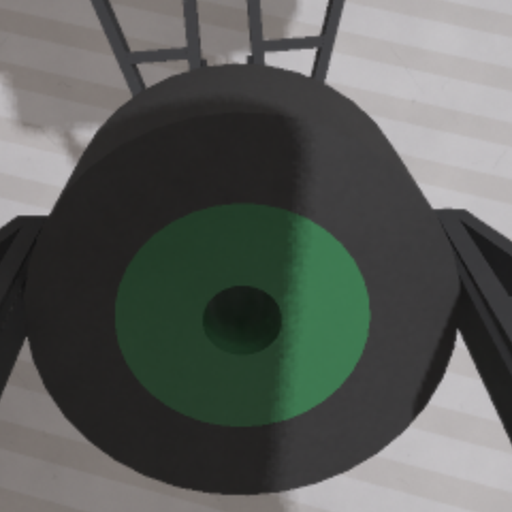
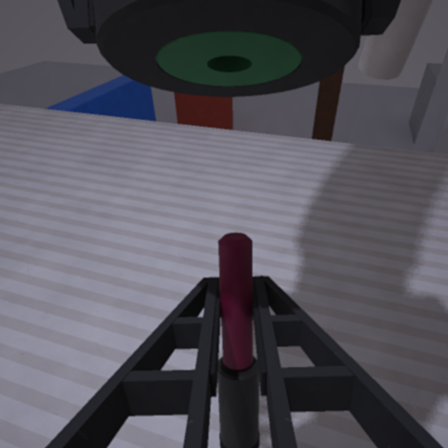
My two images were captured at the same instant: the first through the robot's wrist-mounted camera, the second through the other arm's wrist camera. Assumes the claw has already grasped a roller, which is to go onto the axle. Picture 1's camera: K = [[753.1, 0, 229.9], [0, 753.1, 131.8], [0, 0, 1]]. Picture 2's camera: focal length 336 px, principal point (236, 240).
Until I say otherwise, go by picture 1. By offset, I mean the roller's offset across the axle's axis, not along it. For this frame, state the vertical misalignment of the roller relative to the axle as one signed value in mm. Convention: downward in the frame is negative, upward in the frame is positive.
+3.7 mm
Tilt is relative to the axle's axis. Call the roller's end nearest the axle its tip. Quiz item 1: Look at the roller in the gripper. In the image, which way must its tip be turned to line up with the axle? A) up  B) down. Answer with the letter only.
B
